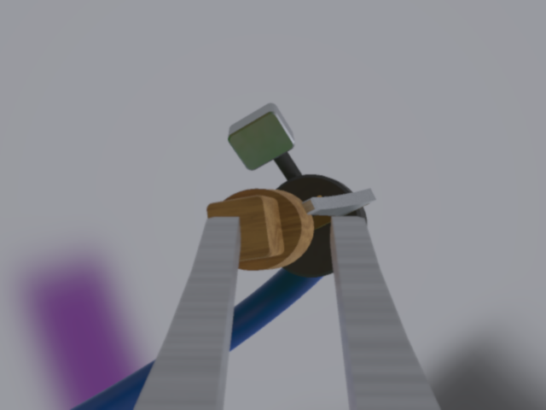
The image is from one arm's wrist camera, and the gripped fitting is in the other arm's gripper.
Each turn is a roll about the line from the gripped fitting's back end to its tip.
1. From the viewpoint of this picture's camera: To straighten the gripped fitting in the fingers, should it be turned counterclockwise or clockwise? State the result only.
Counterclockwise
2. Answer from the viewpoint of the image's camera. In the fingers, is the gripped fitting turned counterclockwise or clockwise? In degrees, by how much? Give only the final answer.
17° clockwise
